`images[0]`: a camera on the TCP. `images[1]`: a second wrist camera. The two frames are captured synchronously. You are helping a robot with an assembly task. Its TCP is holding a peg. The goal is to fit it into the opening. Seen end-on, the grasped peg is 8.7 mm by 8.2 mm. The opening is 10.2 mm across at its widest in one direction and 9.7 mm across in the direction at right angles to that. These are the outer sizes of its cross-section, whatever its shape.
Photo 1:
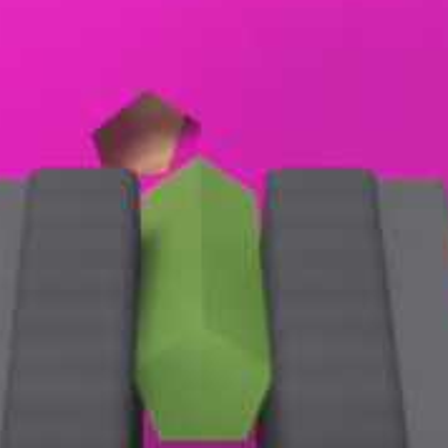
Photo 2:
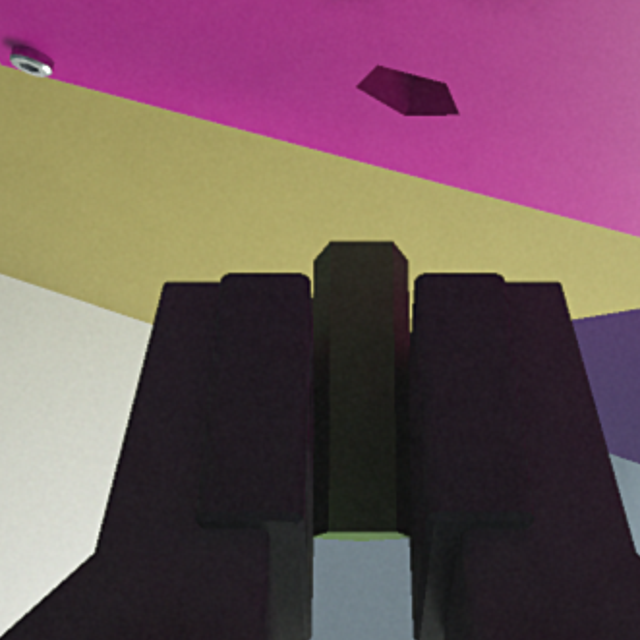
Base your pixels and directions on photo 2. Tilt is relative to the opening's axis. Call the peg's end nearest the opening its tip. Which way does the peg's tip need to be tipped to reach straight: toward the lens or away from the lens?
Toward the lens, by 6°.
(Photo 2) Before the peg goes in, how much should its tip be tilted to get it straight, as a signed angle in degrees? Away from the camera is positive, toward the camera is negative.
-6°
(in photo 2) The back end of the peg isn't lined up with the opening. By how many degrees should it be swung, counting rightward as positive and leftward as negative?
-15°
